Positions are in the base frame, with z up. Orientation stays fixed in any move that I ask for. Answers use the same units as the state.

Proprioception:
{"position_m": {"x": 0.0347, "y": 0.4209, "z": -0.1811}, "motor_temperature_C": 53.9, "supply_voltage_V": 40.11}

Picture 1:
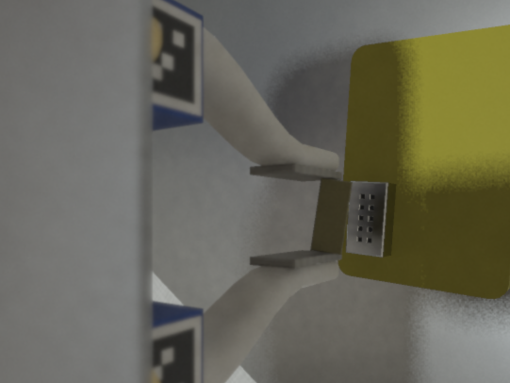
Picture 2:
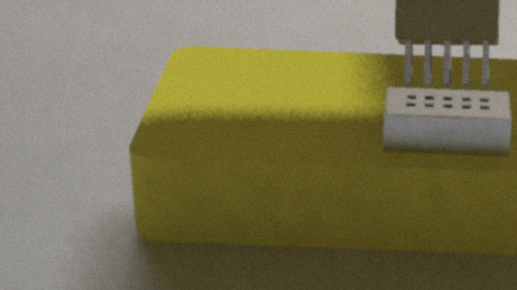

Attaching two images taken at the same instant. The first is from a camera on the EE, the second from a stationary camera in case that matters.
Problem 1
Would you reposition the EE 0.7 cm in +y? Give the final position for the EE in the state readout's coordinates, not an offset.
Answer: {"x": 0.0347, "y": 0.4279, "z": -0.1811}
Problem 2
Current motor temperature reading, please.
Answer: 53.9 C
